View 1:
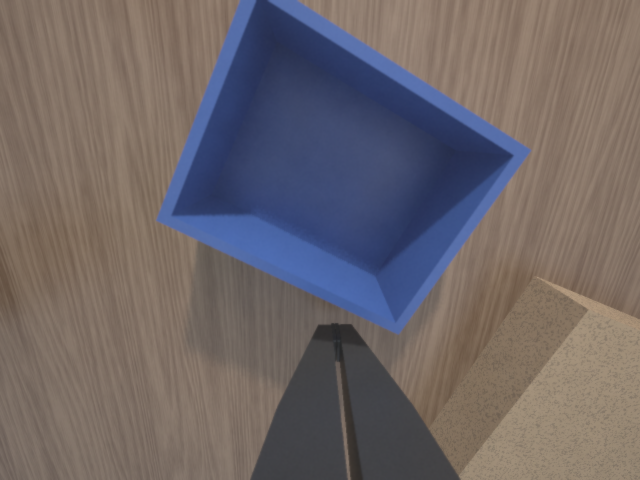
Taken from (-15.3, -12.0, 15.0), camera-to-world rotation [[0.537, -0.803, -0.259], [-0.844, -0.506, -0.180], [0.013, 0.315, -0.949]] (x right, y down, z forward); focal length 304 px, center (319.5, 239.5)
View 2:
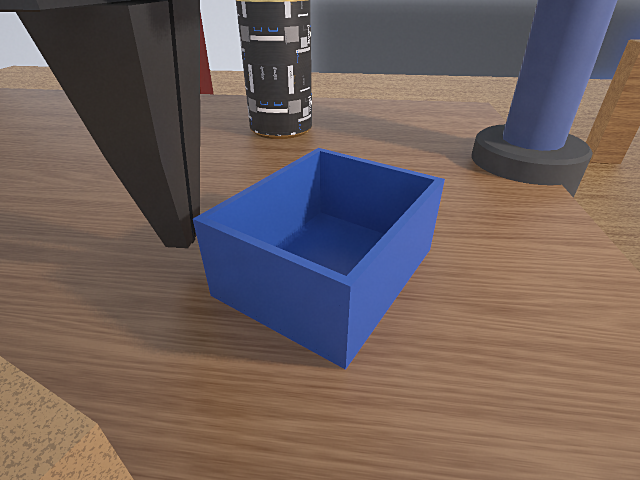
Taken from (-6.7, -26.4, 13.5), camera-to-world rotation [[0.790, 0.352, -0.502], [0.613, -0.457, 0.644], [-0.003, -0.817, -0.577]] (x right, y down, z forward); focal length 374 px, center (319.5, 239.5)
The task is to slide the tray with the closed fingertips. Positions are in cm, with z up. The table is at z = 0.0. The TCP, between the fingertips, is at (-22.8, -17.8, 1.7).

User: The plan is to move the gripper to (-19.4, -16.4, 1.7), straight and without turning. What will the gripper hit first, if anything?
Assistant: The tray

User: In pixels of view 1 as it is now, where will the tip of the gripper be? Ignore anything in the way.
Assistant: (347, 267)
